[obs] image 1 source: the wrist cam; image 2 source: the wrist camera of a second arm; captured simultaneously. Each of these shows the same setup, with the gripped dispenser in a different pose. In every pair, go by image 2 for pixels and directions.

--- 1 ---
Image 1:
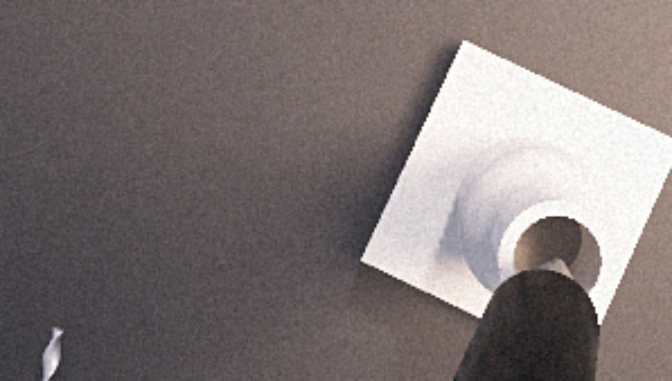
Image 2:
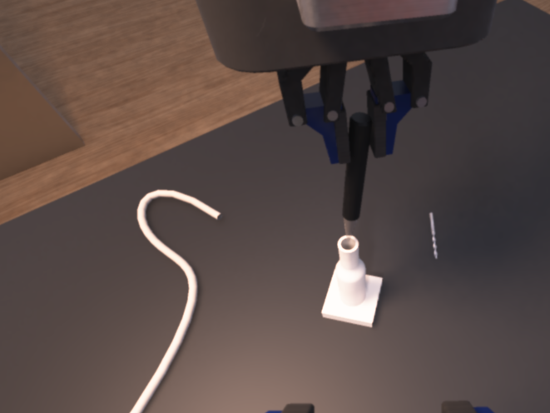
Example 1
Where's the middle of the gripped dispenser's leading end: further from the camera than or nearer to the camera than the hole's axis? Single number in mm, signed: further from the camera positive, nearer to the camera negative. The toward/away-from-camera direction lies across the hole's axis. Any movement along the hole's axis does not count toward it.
0.2
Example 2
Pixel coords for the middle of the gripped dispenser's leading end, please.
(348, 240)

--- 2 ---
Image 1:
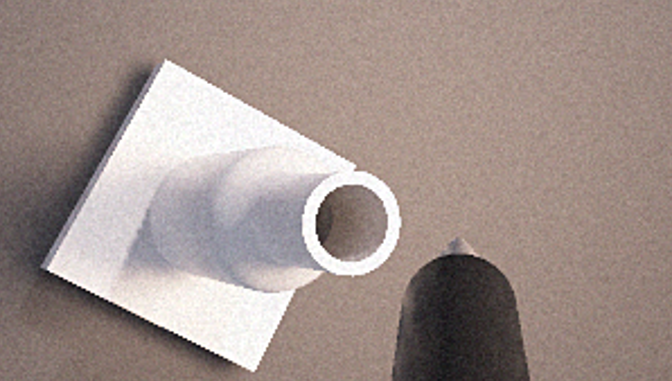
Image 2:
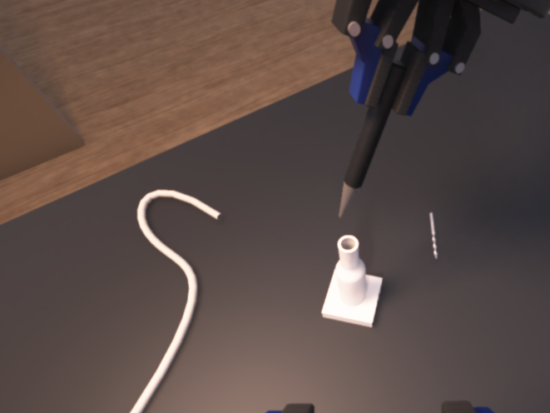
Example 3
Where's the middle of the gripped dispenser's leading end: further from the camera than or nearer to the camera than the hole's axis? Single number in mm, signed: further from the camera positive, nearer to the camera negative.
1.7
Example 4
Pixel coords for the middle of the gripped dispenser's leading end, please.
(340, 216)

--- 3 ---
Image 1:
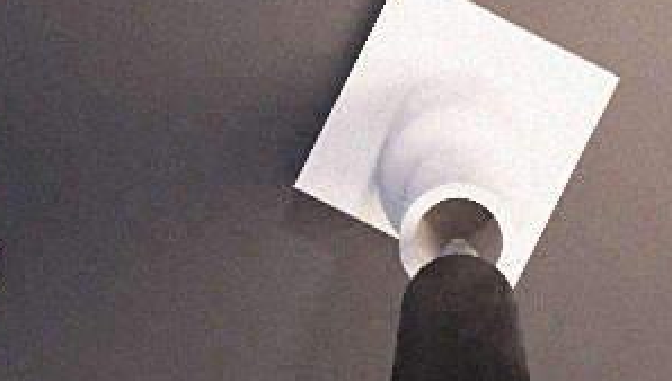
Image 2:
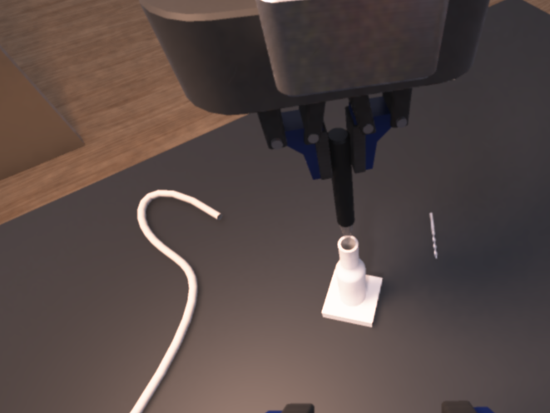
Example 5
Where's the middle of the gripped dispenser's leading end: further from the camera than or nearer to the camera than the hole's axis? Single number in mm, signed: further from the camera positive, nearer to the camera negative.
0.0
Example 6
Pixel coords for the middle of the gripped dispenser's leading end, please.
(347, 242)

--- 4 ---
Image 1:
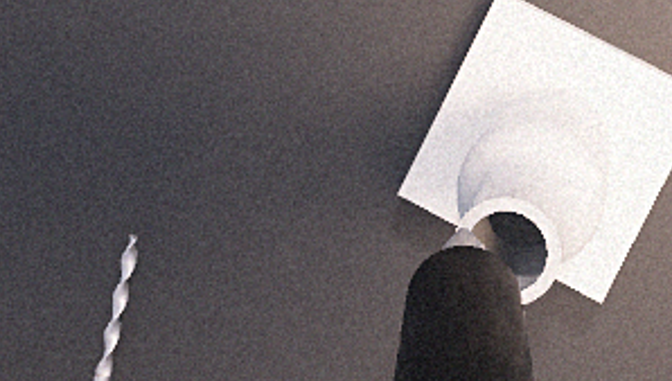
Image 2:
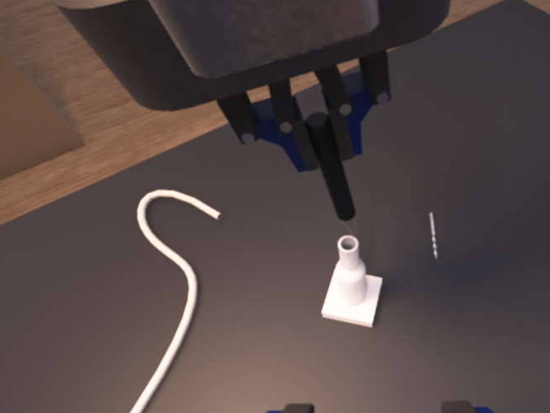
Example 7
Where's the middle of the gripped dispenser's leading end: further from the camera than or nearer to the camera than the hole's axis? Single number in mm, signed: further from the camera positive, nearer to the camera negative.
-4.8
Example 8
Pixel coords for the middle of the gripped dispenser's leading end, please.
(353, 236)

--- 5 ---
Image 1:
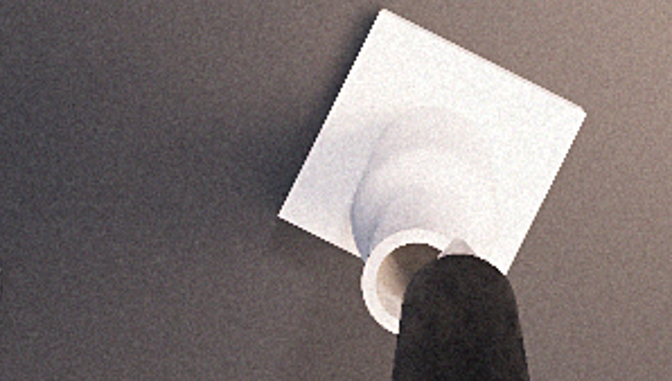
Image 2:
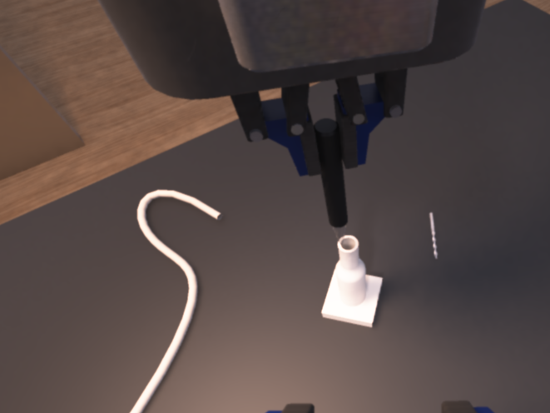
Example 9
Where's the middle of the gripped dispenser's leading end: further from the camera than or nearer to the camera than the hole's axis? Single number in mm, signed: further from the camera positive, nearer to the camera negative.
-8.8
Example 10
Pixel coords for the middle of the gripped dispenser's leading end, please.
(341, 243)

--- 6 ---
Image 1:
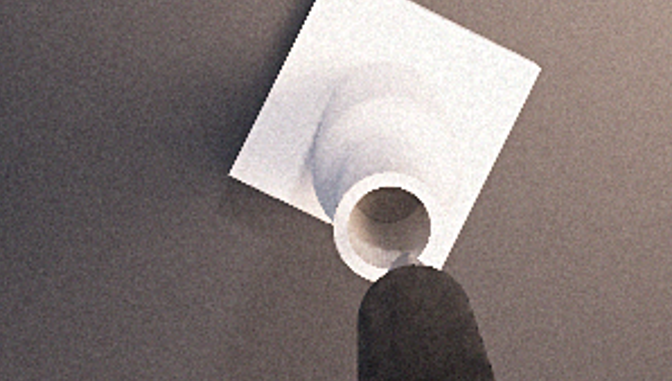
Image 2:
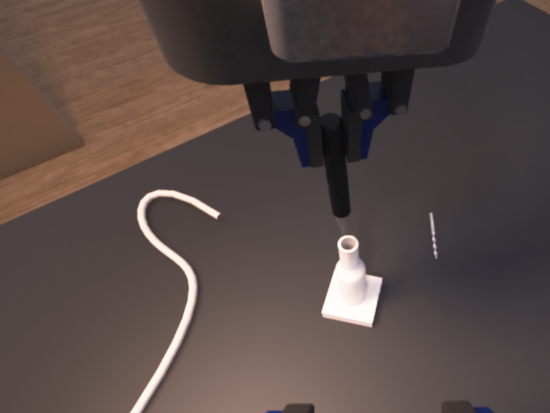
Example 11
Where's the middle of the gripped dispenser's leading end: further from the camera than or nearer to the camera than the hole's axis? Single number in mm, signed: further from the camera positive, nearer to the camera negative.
0.5
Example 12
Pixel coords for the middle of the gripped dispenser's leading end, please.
(344, 233)
